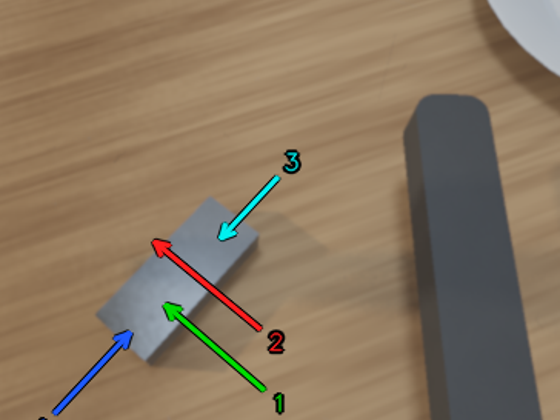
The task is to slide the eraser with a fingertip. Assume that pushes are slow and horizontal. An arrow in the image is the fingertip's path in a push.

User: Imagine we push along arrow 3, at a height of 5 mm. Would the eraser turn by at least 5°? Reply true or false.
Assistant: false
